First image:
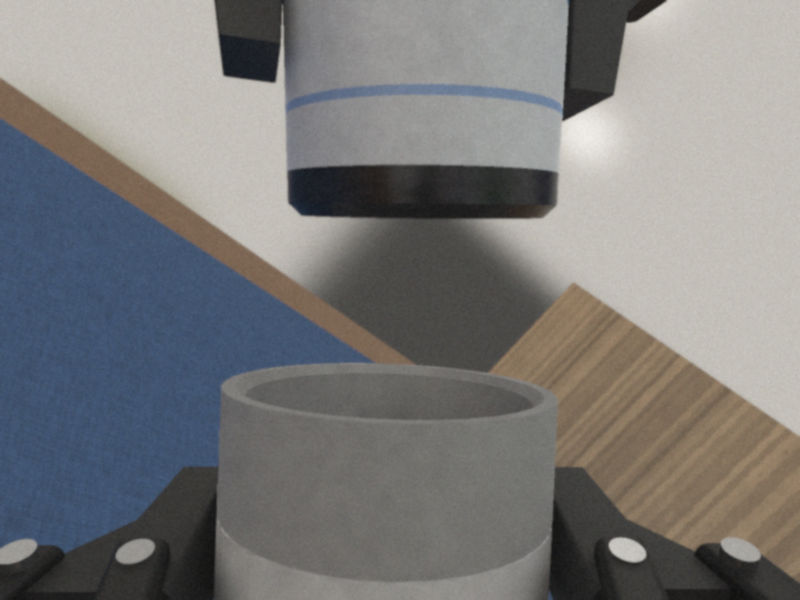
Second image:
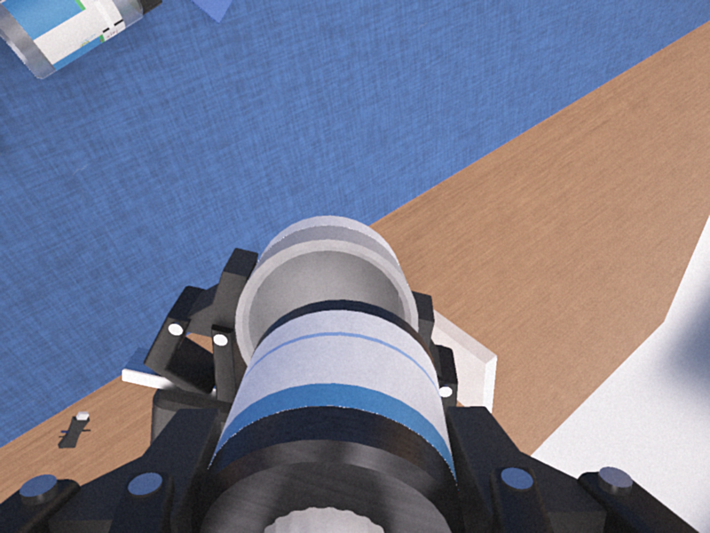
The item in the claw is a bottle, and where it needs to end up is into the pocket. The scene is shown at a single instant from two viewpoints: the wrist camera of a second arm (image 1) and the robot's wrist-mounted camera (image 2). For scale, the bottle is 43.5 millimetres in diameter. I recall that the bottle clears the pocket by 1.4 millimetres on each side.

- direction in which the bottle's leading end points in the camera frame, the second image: [0.03, -0.41, 0.91]
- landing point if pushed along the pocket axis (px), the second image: (341, 328)
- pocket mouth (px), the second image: (327, 328)
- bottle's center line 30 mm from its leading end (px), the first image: (423, 24)
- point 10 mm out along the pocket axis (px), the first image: (392, 324)
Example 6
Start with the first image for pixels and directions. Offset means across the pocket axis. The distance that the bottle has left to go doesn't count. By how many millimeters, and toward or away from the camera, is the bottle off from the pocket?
1.2 mm away from the camera.
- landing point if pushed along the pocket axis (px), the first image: (413, 384)
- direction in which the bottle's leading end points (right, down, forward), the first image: [-0.01, 0.99, 0.16]
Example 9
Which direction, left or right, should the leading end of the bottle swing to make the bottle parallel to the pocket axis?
left
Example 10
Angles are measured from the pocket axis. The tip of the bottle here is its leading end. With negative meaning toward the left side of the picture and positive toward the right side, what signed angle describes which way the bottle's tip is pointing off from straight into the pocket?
+2°
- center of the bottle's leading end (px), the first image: (421, 216)
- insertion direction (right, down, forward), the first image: [-0.04, 1.00, 0.02]
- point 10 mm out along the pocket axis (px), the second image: (326, 343)
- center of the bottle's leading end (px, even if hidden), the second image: (343, 376)
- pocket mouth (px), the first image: (390, 385)
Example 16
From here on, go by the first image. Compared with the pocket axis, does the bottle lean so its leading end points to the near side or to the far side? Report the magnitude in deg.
far side, 9°
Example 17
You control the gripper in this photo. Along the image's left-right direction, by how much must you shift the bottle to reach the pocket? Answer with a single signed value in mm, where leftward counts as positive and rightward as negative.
+3.9 mm
